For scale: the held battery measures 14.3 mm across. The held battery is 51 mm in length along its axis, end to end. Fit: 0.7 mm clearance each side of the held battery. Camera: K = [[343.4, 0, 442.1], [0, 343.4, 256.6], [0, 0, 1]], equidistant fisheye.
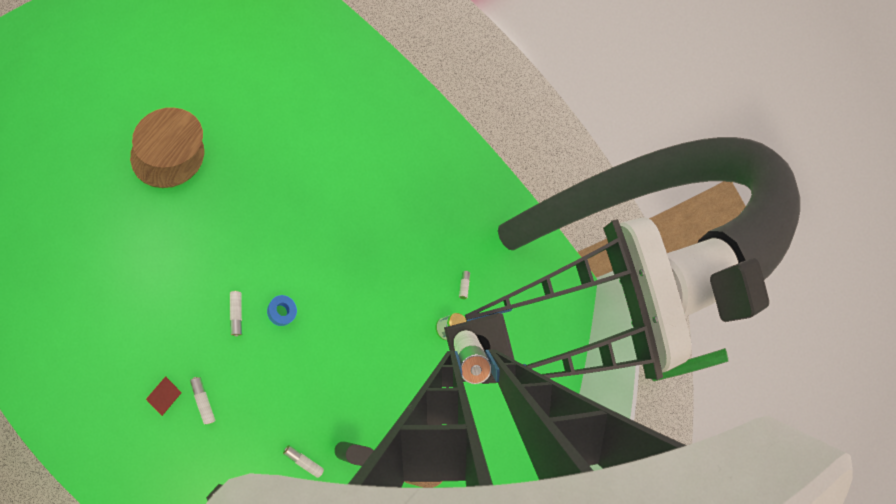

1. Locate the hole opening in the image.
[477, 347]
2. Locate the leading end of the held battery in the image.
[465, 342]
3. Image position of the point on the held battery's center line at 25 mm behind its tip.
[470, 354]
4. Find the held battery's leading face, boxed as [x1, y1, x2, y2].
[453, 330, 477, 353]
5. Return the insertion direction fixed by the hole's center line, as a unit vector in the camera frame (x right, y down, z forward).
[0.25, 0.19, 0.95]
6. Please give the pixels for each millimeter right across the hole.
1.7
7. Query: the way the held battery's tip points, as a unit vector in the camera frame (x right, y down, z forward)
[-0.03, -0.01, 1.00]
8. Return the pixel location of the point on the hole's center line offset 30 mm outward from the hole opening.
[468, 351]
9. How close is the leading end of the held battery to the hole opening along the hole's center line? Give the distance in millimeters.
Hard to tell from nearly end-on: about 0 to 21 mm. A look from the side would settle it.
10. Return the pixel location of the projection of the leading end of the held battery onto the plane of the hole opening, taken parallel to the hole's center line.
[466, 341]
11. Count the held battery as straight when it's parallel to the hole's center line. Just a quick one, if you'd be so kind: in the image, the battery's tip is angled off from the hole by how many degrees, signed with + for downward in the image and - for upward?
-12°
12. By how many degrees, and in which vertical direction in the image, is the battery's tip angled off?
12° up
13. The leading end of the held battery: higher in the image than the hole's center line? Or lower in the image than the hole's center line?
higher
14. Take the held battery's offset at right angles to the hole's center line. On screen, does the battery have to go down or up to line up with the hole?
Down
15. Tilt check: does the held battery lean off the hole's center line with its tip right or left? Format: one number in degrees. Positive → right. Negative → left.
-16
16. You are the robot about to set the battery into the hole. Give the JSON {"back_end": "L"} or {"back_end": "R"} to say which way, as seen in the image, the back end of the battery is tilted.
{"back_end": "R"}
